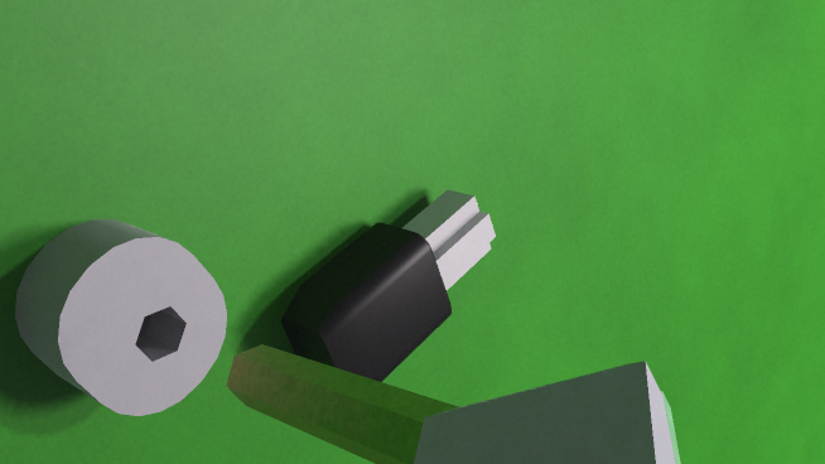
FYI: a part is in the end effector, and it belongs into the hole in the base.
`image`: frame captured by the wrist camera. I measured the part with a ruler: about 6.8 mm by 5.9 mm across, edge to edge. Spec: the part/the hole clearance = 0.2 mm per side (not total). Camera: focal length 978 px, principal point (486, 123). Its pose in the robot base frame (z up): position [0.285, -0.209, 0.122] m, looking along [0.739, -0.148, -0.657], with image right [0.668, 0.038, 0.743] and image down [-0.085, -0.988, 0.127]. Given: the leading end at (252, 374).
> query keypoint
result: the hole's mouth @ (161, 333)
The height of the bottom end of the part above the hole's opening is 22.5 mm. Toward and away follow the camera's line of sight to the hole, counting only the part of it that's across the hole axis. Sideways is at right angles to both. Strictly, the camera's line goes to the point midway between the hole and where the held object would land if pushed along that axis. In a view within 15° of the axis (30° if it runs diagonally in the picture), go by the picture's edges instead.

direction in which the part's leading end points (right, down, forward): [-0.61, 0.04, 0.79]
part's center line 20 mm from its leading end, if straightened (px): (371, 434)
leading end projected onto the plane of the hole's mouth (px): (149, 322)
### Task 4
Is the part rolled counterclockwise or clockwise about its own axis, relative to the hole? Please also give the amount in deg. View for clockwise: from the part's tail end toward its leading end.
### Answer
0°
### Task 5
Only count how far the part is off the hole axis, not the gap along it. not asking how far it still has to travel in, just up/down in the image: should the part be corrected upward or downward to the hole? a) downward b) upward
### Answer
a
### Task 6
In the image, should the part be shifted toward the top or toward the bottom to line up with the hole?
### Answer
Toward the bottom
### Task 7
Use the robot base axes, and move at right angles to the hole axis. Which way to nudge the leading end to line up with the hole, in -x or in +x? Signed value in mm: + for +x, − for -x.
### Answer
2
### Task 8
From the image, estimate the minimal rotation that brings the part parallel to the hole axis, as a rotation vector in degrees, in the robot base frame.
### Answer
[10, 10, 0]
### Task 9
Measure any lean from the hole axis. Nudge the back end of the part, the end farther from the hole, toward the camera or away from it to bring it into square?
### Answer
Away from it
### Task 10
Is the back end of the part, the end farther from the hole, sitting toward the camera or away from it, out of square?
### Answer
Toward the camera
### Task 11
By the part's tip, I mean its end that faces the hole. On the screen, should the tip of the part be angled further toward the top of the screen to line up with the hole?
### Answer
Yes
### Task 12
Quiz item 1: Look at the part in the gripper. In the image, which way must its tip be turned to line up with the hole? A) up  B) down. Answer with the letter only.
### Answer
A
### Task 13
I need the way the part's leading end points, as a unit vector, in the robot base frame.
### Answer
[0.17, -0.18, -0.97]
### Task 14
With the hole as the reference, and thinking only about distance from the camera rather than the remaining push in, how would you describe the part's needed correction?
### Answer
Further from the camera
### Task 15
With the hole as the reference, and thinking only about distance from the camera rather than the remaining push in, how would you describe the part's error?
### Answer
Closer to the camera than the target
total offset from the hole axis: 3 mm
